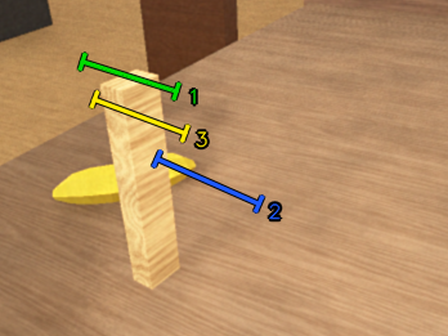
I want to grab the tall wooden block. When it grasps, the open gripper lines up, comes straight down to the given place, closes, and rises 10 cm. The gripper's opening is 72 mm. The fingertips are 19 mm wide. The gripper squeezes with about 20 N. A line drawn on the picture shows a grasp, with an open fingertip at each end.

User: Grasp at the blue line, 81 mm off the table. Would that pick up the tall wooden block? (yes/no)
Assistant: no
